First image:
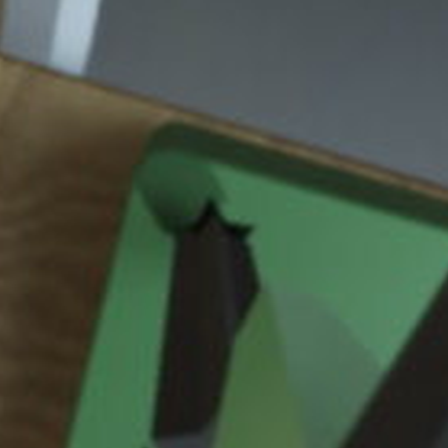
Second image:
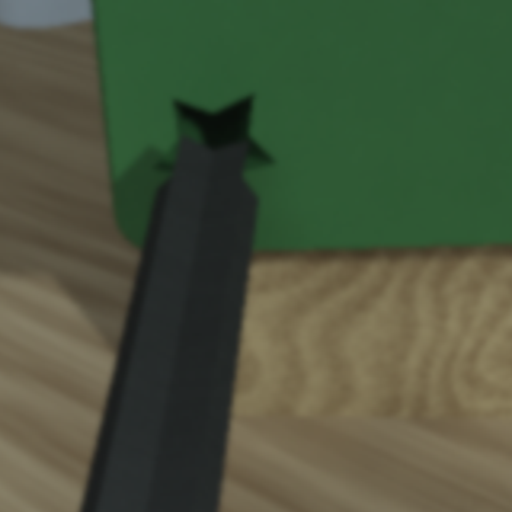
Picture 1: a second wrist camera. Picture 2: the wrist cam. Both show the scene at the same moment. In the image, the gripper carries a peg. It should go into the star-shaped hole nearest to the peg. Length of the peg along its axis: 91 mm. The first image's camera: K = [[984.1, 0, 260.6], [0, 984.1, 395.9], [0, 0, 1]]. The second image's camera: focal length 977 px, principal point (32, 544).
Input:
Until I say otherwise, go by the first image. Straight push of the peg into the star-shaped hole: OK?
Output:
No. Roll the peg 7.9 deg counterclockwise, as seen from its rear end. Then slide it straight in.
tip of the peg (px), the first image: (211, 251)
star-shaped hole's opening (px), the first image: (212, 242)
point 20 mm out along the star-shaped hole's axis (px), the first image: (212, 270)
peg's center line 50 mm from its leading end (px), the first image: (216, 333)
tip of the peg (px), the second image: (209, 178)
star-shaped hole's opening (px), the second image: (213, 147)
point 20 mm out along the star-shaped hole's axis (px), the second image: (201, 240)
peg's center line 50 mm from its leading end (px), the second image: (154, 476)
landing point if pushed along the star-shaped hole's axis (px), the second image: (213, 148)
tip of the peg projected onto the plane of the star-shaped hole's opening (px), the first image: (211, 242)
